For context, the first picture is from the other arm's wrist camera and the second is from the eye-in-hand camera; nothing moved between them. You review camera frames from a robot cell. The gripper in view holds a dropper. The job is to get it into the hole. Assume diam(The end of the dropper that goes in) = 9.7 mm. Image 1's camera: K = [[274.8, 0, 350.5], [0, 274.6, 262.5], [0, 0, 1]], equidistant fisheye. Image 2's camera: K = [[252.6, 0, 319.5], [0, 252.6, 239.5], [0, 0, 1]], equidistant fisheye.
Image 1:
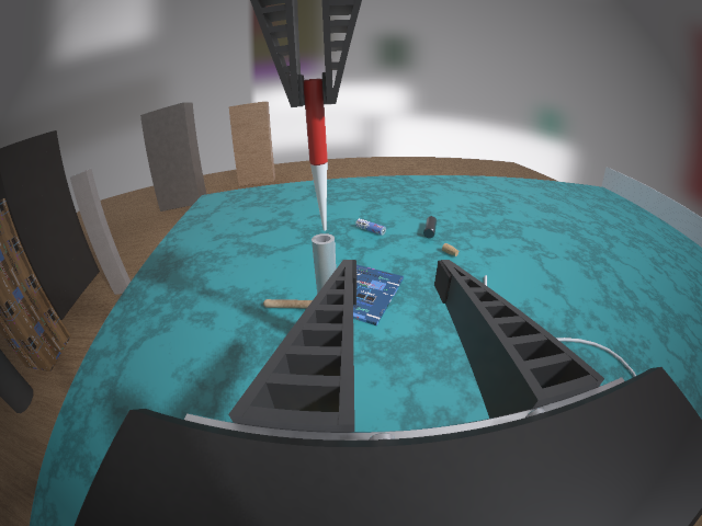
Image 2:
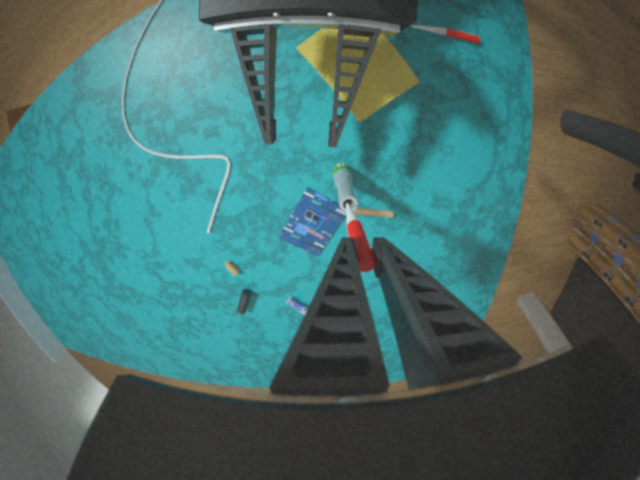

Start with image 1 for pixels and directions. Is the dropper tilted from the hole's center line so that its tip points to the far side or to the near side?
far side
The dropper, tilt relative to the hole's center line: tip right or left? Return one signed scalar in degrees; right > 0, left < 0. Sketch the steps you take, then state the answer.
Tip at x=324, y=229
50 mm back along its center line: x=318, y=154
If it were straight, that would be at x=320, y=152
The difference has a component of 2.2 px left
At about 1.75 px/mm, that's 2.2 / 1.75 = 1.3 mm
Its back end leans asin(1.3 / 50) = 1° that way, so its tip points right
=> 1
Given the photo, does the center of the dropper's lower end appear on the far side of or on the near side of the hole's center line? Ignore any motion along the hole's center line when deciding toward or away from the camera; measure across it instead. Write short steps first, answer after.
Image 1: tip at x=324, y=229, hole at x=323, y=238
Image 2: tip at x=347, y=204, hole at x=348, y=204
Let g be the gap along the axis, d the offset away from image 1's camera, and s the offset to the right in image 1
s ≈ 1.4 mm
In image 1 it looks 5.6 mm out along the axis: 0.89 g + 0.45 d = 5.6
In image 2 it looks 0.1 mm out along the axis: 0.4 g + 0.9 d - 0.16 s = 0.1
Solving: g = 7.9 mm, d = -3.1 mm
=> near side
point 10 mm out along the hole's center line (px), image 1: x=322, y=225
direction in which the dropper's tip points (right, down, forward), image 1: [0.03, 0.80, 0.61]
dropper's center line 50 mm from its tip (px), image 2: x=355, y=229
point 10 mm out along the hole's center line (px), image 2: x=349, y=209
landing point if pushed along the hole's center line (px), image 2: x=346, y=201
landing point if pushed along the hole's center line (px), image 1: x=325, y=240
